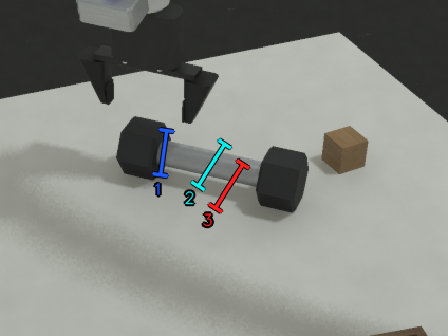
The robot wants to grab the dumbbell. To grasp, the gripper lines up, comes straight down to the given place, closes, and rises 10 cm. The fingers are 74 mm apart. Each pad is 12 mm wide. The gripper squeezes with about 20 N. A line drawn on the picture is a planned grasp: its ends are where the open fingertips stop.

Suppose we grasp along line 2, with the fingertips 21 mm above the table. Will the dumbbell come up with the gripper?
Yes.
